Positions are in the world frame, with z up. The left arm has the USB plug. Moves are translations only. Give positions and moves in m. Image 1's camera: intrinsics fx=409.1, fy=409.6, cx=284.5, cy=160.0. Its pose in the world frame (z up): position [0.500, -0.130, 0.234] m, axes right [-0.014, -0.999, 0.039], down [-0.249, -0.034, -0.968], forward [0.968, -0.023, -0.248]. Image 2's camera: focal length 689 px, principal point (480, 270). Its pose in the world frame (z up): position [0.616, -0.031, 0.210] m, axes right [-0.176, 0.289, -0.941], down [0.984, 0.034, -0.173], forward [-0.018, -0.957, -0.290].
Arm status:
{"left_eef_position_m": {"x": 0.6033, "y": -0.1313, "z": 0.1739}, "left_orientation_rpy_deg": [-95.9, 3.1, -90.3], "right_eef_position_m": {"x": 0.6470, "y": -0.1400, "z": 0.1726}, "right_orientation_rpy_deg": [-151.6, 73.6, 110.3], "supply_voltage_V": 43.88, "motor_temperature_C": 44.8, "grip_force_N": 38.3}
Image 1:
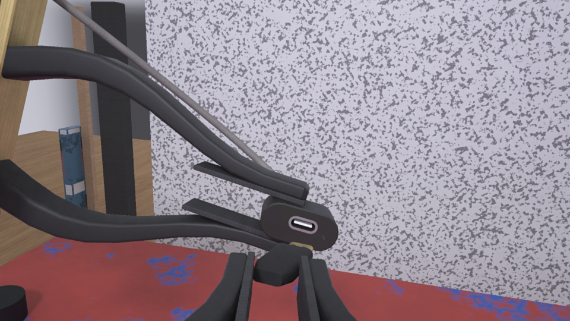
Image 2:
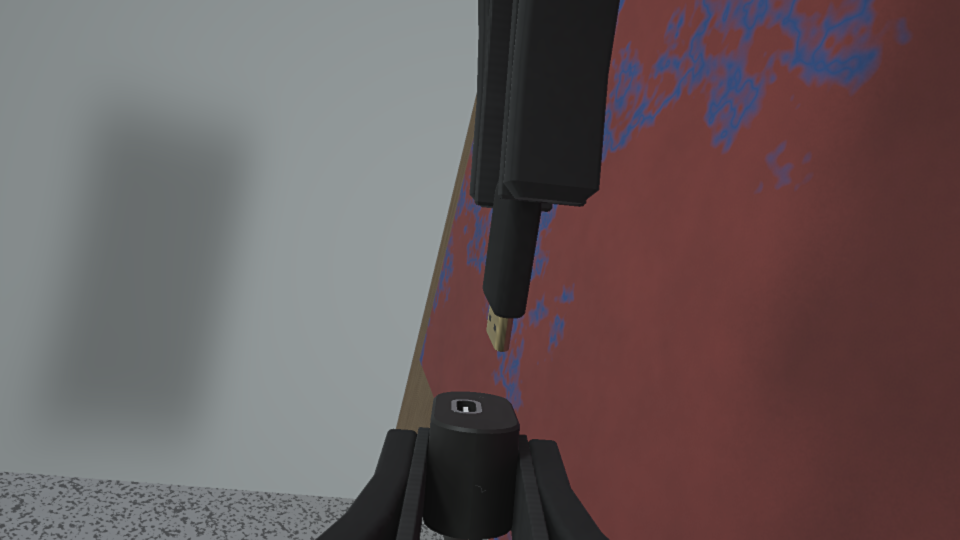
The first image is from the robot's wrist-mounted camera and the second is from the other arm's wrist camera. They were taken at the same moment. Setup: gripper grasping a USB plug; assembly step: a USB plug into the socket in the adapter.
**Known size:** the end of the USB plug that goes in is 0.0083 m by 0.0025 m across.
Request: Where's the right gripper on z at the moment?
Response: 0.1726

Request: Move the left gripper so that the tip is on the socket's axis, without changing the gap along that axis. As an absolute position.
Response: {"x": 0.6037, "y": -0.1323, "z": 0.1780}
